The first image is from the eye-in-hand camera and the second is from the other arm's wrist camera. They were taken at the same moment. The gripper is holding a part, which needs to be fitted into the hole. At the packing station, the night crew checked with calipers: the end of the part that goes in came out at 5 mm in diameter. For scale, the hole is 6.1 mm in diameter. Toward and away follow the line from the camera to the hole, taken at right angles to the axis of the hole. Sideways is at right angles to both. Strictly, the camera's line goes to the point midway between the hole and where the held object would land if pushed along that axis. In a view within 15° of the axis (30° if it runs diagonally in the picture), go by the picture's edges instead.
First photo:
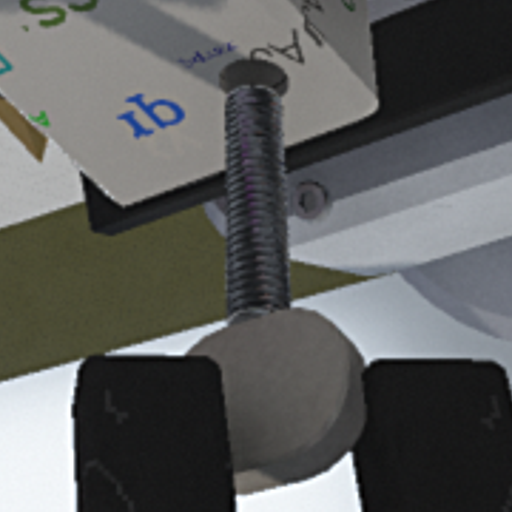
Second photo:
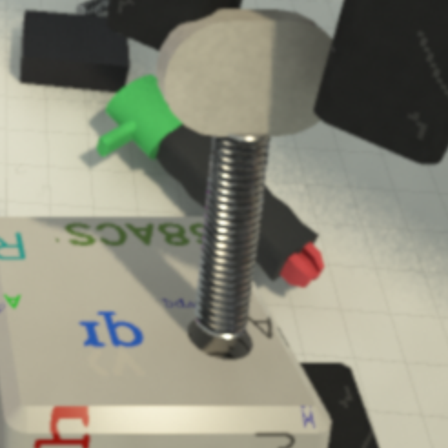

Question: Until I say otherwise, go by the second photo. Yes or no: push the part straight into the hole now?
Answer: Yes. It's lined up and straight, so push it straight in.
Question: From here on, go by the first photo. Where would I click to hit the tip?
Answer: (253, 102)
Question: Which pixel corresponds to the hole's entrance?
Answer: (253, 81)
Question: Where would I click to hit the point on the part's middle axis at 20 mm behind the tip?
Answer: (259, 316)
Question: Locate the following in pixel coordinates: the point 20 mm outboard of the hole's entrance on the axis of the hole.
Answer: (258, 289)
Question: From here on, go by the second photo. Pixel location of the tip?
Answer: (220, 322)
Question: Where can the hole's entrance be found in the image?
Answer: (219, 337)
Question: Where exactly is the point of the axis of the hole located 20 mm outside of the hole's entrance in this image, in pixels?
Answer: (240, 154)
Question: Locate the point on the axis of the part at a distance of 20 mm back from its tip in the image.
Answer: (241, 137)
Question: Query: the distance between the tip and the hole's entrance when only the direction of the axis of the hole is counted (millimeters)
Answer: 1.9
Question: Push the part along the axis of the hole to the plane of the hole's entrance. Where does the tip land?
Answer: (218, 338)
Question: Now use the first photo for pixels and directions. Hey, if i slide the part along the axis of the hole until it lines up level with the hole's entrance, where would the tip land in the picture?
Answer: (253, 84)
